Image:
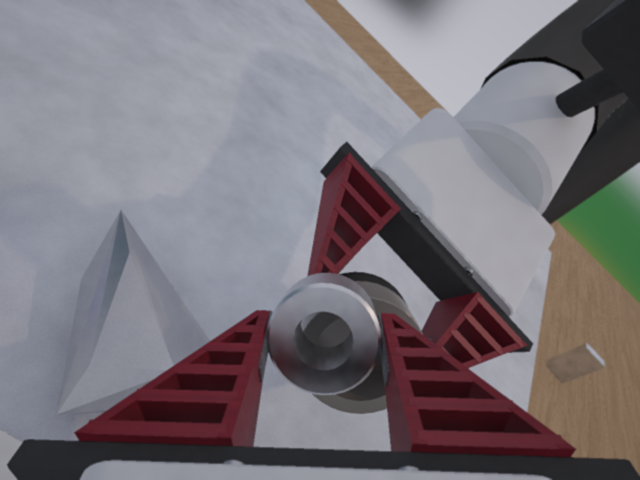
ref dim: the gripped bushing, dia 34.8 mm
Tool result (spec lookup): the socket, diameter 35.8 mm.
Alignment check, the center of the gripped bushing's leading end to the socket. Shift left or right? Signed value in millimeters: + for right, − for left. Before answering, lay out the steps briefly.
Leading end at x=326, y=322, socket at x=361, y=358
Gap along the axis ≈ 3.2 mm
Pushed straight in, it lands at x=326, y=318
Its miss has a component of 30.3 px left
Scale that way ≈ 2.76 px/mm
Offset = 30.3 / 2.76 = 11.0 mm
So: 11.0
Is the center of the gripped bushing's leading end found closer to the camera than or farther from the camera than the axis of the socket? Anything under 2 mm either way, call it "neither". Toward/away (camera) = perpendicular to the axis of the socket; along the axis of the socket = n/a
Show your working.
Leading end at x=326, y=322, socket at x=361, y=358
Gap along the axis ≈ 3.2 mm
Pushed straight in, it lands at x=326, y=318
Its miss has a component of 43.9 px closer to the camera
Scale that way ≈ 2.52 px/mm
Offset = 43.9 / 2.52 = 17.4 mm
So: closer
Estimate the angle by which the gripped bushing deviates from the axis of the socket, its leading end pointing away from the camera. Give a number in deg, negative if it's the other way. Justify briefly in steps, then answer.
If it were straight, the gripped bushing would be seen about 25° from end-on
It's seen about 17° from end-on
Its tail end leans 25 - 17 = 8° closer to the camera, so its leading end points farther from the camera
So: 8
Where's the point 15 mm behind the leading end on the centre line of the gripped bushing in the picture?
x=323, y=336
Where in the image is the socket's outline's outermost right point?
x=410, y=352
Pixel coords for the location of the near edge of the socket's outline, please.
x=356, y=313
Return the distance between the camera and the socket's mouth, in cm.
14.6 cm
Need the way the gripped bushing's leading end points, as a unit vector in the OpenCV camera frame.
[0.07, -0.09, 0.99]
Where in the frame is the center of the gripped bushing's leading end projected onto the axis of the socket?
x=362, y=363
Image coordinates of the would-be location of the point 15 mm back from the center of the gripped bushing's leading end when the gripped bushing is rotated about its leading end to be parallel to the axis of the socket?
x=327, y=343
